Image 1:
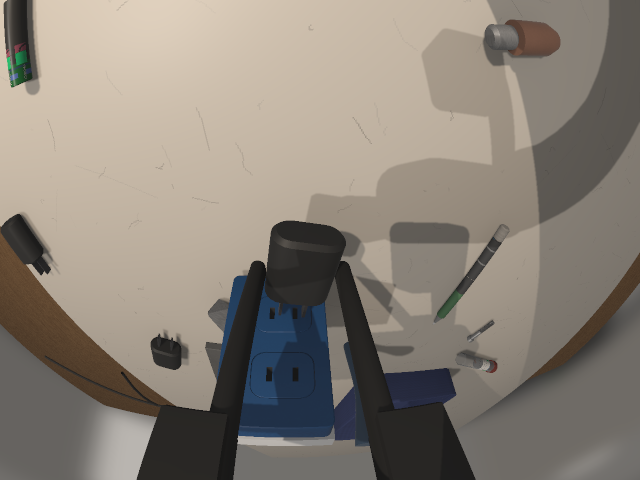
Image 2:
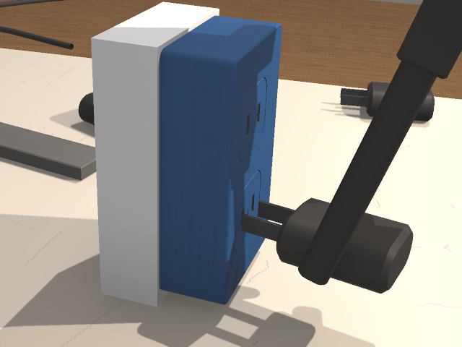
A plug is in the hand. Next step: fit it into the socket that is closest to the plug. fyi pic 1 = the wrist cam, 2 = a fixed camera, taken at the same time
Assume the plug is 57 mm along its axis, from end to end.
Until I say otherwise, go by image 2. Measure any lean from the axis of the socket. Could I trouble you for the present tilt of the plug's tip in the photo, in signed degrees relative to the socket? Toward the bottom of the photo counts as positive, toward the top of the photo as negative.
-5°

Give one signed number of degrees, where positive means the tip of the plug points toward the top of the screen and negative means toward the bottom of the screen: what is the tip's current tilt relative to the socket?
5

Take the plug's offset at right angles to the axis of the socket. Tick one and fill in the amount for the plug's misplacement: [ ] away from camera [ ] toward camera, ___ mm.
Toward camera, 4.3 mm

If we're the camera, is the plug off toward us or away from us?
toward us

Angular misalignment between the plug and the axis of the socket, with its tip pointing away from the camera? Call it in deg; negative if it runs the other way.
9

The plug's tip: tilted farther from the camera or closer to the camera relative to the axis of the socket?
Farther
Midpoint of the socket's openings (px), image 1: (283, 313)
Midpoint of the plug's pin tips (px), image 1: (291, 312)
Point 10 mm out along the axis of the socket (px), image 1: (282, 302)
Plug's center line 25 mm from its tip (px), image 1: (298, 282)
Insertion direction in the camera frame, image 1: [-0.04, 0.77, 0.64]
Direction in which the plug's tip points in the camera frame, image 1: [-0.22, 0.76, 0.61]
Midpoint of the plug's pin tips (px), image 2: (250, 214)
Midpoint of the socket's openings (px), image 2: (247, 210)
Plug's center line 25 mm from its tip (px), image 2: (313, 233)
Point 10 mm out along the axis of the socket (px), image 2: (273, 215)
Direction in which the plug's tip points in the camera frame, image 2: [-0.87, -0.24, 0.42]
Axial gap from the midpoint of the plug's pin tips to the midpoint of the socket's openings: 2.4 mm
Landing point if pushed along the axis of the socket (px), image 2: (244, 213)
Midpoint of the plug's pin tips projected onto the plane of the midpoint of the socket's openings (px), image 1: (291, 314)
